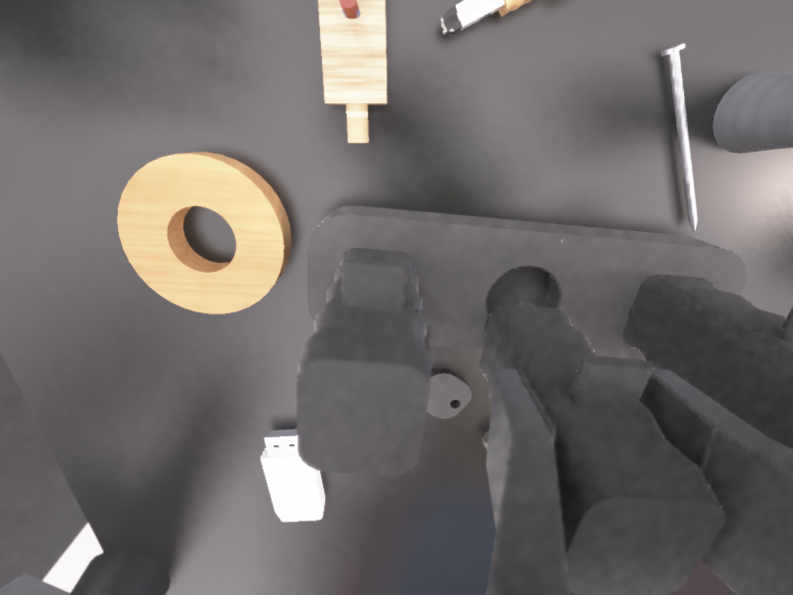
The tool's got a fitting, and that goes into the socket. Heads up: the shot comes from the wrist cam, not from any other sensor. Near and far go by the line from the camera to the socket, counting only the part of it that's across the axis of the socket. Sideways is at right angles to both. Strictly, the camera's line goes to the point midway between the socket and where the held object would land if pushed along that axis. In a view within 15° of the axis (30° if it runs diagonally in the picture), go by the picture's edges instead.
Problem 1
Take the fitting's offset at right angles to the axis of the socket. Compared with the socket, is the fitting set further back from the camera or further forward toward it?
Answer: Further back

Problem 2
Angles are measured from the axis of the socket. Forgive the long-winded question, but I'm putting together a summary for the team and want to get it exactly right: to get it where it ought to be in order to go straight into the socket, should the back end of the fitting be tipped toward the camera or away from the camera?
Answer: Toward

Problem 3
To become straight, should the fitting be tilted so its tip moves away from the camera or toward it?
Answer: It should be tilted so its tip moves away from the camera.

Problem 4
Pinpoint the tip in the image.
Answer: (514, 328)

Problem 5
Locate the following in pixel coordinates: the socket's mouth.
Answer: (523, 301)

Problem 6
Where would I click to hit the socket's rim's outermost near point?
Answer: (505, 274)

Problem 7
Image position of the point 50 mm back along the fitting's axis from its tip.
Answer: (583, 455)

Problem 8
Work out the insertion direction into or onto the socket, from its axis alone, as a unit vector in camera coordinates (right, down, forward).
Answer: [0.00, -0.39, 0.92]

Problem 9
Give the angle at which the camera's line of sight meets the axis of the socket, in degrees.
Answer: 29 degrees

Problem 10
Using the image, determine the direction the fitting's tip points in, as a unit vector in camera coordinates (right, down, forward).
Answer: [0.00, -0.42, 0.91]

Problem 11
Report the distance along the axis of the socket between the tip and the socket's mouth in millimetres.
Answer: 1.8 mm

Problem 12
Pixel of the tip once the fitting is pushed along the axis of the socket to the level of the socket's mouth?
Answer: (512, 325)

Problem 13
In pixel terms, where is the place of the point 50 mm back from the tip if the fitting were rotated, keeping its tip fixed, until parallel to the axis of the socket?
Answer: (586, 447)

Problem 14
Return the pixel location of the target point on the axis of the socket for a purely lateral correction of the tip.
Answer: (525, 304)
